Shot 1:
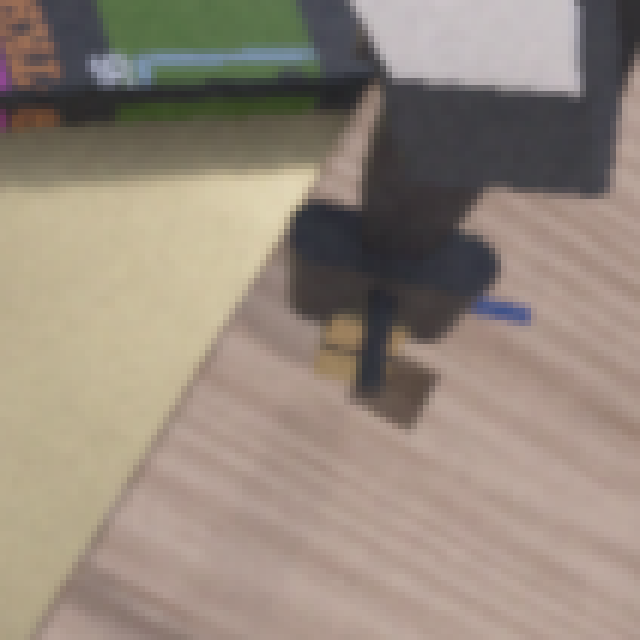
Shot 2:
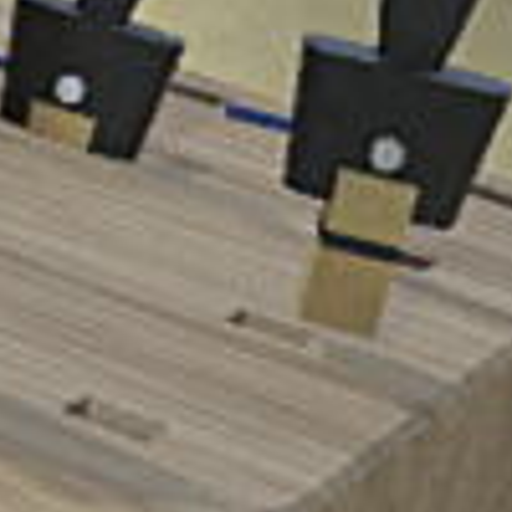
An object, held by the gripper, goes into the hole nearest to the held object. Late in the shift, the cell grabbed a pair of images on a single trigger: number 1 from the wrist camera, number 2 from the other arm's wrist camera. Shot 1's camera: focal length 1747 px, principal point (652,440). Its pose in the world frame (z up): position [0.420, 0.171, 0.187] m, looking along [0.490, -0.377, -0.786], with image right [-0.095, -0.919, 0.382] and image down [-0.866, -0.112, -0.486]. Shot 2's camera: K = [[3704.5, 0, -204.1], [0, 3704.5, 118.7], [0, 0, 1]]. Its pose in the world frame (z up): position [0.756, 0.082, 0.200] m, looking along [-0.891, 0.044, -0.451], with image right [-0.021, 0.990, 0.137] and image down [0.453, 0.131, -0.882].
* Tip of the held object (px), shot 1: (352,352)
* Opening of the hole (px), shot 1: (393,386)
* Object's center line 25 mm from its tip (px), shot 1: (403,226)
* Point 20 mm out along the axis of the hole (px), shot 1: (433,305)
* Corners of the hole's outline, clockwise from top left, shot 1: (379,340), (440,374), (408,432), (345,397)
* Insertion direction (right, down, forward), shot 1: [-0.29, 0.29, 0.91]
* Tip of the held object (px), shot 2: (334,318)
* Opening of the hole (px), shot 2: (272,325)
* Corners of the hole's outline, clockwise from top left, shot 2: (224,319), (247,306), (320,332), (298,346)
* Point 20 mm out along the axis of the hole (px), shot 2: (343,87)
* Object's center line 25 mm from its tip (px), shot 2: (421,18)
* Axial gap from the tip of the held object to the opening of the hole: 2.3 mm
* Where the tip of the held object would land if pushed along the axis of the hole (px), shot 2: (326,345)
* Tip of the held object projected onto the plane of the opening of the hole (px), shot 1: (348,360)

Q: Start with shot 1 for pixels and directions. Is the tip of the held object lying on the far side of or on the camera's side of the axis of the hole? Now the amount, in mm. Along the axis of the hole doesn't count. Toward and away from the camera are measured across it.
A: Far side, 0.5 mm

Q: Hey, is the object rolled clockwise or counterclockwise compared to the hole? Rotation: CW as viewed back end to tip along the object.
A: Counterclockwise

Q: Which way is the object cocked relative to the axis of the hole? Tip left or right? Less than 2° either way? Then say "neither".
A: neither

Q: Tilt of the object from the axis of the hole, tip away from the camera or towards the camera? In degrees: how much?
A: Towards, 3°

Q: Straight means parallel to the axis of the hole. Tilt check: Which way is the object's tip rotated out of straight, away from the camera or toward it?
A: The tip is rotated 3° toward the camera.
